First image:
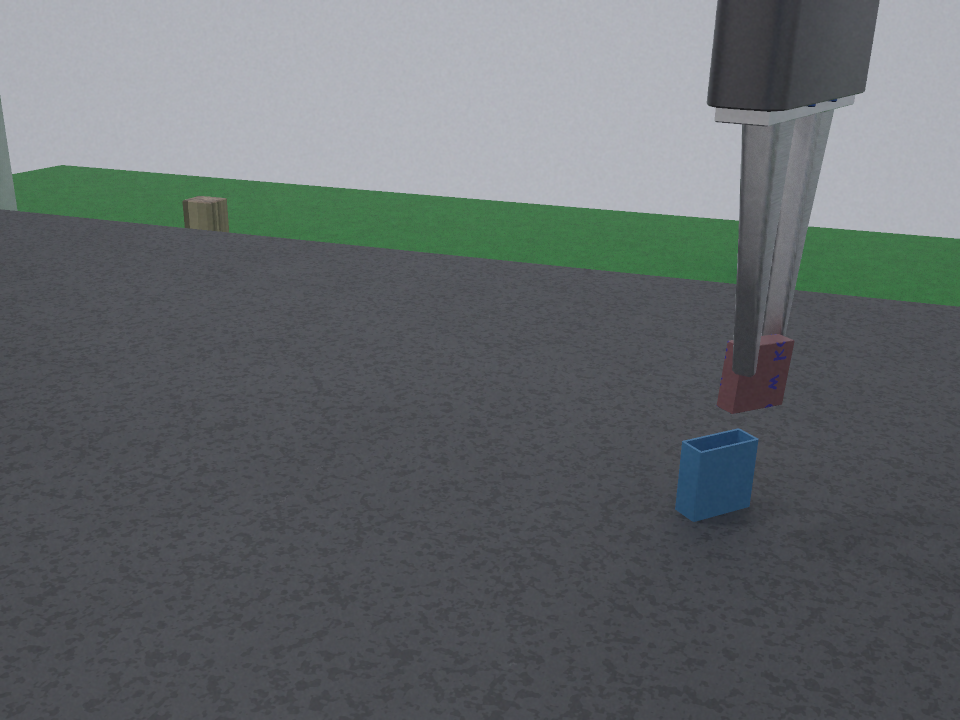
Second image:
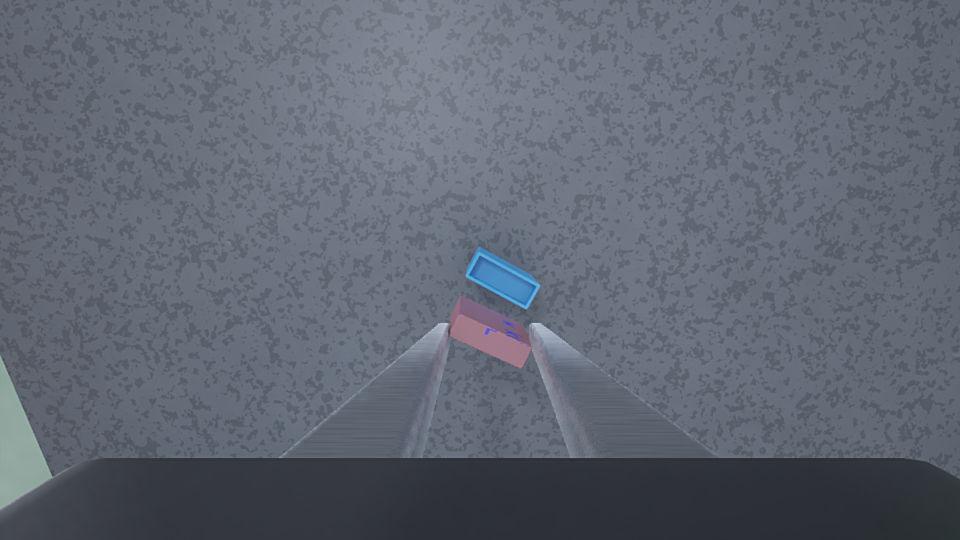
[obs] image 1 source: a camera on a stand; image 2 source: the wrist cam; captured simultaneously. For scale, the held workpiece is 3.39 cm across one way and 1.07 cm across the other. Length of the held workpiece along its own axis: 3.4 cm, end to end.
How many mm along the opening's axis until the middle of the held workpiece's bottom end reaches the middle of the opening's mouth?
26.3 mm
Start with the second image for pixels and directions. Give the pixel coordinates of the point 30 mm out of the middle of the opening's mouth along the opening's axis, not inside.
(506, 290)
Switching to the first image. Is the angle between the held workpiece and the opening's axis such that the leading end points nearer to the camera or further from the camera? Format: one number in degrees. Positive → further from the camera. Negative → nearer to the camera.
-1.0
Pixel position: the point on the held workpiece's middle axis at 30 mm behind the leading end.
(760, 348)
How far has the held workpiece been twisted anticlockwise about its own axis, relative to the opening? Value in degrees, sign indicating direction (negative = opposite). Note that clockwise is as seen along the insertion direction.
2.8
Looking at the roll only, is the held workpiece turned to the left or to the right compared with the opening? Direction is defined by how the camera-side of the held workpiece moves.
Right
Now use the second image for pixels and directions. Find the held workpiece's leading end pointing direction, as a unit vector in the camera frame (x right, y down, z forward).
[-0.04, -0.17, 0.99]
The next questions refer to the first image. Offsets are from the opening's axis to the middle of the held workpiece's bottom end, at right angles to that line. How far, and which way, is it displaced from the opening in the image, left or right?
11.9 mm right
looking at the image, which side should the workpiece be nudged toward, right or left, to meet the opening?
left
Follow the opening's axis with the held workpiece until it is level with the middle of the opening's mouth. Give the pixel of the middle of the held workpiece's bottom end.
(743, 453)
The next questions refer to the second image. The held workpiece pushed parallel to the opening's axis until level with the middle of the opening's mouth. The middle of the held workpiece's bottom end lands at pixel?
(486, 308)
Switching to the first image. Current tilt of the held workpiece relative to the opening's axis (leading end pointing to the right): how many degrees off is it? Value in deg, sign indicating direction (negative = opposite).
-2.9
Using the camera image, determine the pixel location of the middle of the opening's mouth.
(720, 440)
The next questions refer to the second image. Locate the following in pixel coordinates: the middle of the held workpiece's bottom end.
(487, 319)
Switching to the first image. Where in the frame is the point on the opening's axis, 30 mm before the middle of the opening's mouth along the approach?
(726, 386)
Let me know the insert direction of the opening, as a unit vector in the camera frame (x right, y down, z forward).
[-0.02, 0.94, 0.34]
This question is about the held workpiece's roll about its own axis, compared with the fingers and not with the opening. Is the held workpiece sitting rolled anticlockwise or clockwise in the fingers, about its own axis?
Clockwise
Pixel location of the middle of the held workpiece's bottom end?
(749, 405)
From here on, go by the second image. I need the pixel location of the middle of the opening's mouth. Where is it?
(502, 280)
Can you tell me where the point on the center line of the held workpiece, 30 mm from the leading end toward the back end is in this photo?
(490, 338)
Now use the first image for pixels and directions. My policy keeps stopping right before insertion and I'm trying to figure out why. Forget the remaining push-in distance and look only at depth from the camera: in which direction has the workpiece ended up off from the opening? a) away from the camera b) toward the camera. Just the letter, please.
b
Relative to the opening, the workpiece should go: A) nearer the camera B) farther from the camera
B
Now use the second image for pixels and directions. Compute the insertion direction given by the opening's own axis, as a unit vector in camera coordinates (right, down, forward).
[0.00, -0.13, 0.99]
